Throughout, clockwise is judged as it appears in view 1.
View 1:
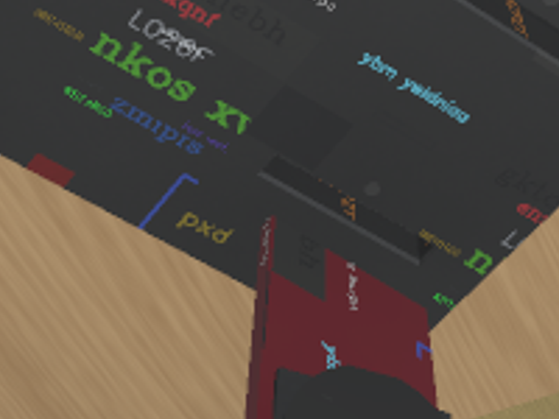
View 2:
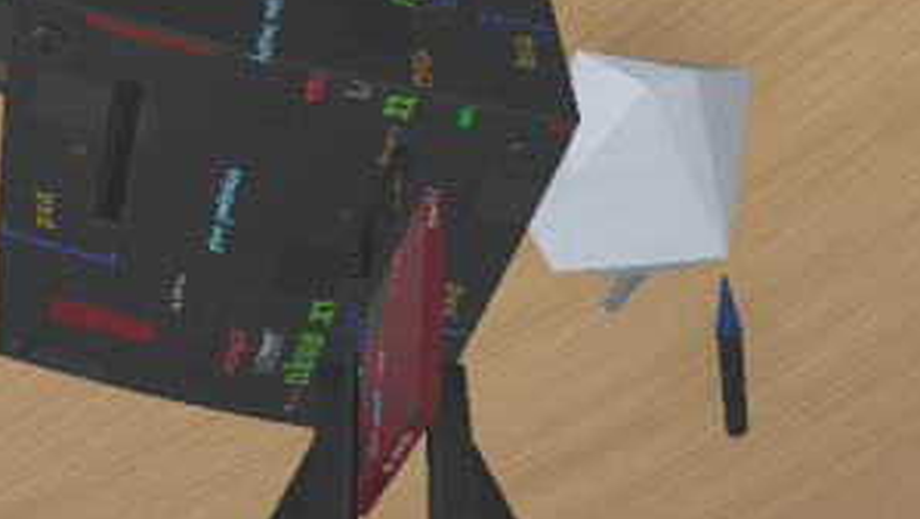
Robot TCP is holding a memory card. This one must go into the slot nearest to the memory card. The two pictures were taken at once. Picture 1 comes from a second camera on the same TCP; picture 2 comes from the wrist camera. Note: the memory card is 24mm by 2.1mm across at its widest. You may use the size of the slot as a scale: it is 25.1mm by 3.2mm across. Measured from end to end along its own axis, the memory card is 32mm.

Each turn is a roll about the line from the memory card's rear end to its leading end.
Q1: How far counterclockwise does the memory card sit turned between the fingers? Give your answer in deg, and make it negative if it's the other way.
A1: -17

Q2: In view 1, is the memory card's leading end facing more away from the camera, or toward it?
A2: away

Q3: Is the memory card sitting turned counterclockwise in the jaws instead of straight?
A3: no
